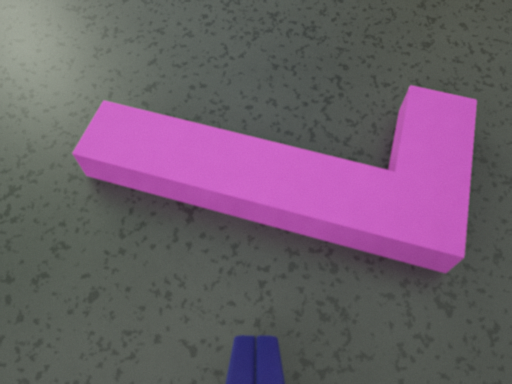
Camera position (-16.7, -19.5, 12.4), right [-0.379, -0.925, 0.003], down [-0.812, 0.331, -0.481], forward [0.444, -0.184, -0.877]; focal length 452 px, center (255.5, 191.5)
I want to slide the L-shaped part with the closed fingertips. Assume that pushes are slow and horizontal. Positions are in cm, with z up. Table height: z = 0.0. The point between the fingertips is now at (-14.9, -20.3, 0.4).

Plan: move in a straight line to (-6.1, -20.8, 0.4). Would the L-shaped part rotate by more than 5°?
Yes.
